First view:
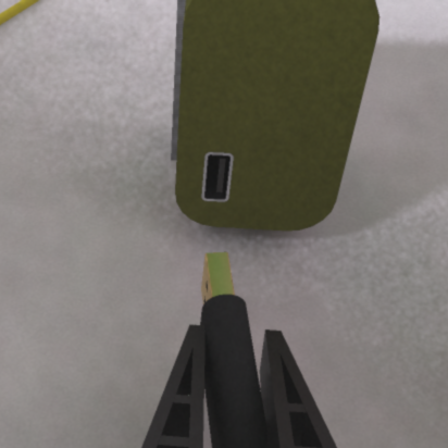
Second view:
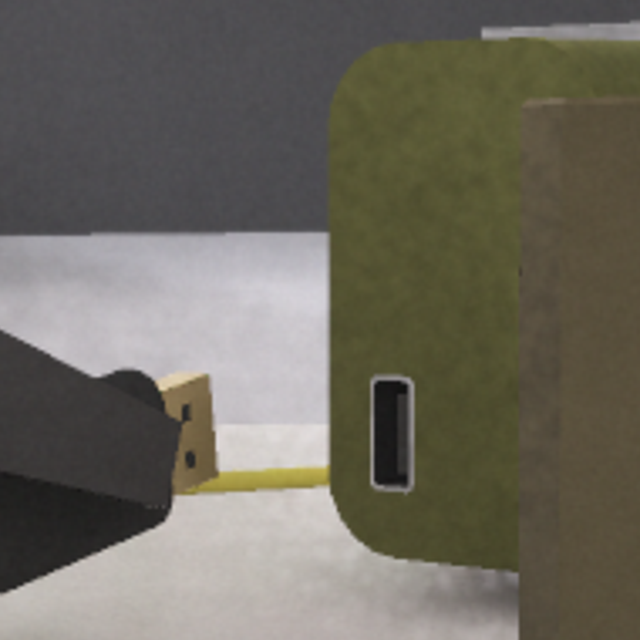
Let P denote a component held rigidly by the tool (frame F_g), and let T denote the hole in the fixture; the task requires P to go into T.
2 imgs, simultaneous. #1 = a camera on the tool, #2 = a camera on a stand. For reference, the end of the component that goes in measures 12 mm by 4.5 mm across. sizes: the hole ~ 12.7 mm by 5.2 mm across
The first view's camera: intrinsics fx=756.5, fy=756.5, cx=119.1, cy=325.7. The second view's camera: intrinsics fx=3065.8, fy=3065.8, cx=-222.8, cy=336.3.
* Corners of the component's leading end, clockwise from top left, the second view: (176, 371), (210, 372), (220, 477), (185, 475)
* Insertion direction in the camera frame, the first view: [0.11, -0.74, 0.66]
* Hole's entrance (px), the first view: (217, 177)

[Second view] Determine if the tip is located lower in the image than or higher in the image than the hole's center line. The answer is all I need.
Higher

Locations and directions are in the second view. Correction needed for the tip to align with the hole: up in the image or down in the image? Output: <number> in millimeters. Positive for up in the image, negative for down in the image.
-3.5
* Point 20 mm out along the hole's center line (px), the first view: (215, 233)

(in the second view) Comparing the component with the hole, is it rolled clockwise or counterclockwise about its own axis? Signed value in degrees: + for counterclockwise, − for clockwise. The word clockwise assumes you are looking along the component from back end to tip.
0
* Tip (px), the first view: (214, 270)
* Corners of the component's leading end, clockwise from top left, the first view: (204, 252), (228, 250), (222, 288), (200, 289)
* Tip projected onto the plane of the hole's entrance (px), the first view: (217, 165)
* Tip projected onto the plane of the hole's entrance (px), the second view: (391, 404)
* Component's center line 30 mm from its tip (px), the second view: (46, 485)

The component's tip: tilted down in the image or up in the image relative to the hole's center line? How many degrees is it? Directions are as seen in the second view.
Up, 9°

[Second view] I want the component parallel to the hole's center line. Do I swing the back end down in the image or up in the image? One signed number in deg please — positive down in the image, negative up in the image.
-9
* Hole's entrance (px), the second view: (392, 433)
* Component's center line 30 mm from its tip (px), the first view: (233, 403)
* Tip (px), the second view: (198, 424)

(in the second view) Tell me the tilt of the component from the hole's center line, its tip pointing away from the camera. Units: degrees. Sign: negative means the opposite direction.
+7
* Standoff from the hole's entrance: 35.2 mm
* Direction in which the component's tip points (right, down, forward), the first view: [-0.04, -0.83, 0.56]
